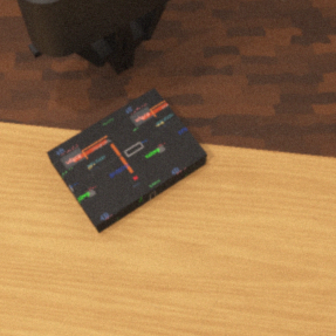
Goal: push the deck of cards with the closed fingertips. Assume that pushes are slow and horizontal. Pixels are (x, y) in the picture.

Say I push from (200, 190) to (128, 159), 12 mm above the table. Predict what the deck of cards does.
It slides along with almost no turn.
